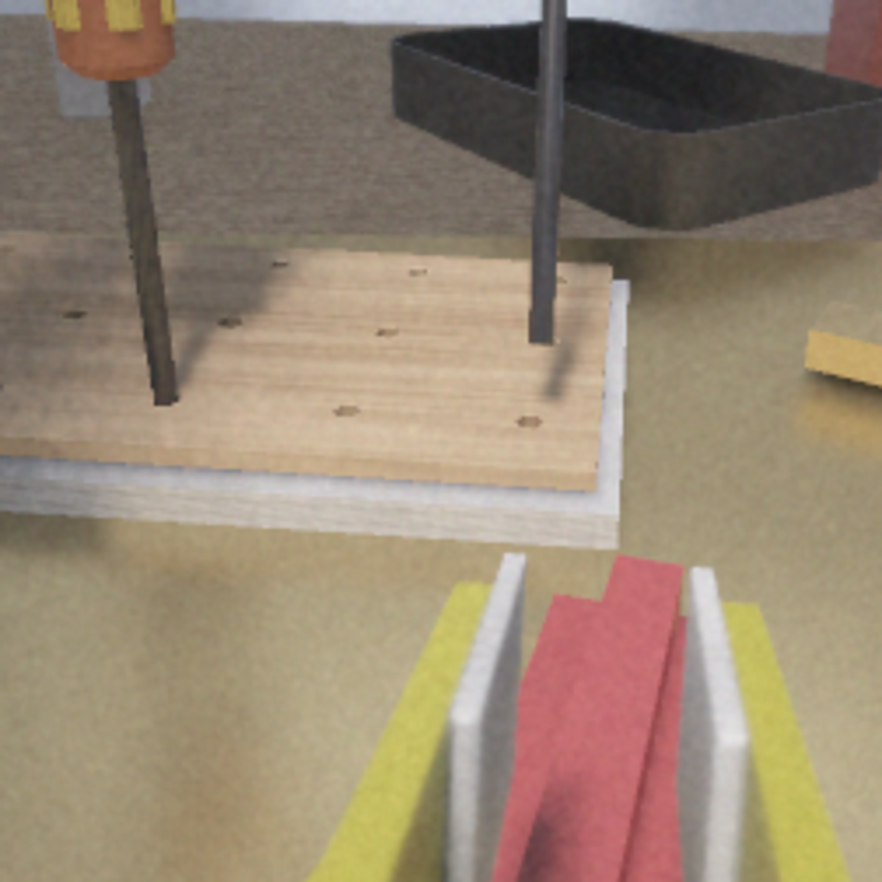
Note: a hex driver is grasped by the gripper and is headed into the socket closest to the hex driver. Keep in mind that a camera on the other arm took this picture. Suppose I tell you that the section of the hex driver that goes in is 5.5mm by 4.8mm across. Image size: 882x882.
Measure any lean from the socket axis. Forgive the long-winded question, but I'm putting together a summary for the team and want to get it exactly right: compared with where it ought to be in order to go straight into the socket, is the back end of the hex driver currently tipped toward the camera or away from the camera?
Away

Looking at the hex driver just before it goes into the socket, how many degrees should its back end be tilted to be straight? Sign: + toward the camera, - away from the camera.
+21°

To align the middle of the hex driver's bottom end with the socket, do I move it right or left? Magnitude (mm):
left, 2.1 mm

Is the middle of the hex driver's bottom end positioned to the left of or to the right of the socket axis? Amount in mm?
right, 2.1 mm

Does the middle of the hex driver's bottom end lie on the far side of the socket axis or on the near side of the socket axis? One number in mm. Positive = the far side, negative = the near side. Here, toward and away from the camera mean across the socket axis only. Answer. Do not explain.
-1.5

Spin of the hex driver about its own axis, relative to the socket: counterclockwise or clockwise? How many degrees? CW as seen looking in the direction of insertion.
Can't tell exactly from this view: probably between 53° clockwise and 10° counterclockwise. I'd look again from closer, or from another side.
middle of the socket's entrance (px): [529, 420]
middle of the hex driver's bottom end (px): [540, 344]
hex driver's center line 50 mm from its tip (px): [550, 108]
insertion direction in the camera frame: [-0.03, 0.91, 0.40]
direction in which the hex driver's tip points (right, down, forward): [-0.04, 1.00, 0.05]
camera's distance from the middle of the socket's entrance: 23.9 cm
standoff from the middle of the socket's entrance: 19.7 mm
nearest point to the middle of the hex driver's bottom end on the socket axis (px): [531, 340]
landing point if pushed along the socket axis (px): [539, 424]
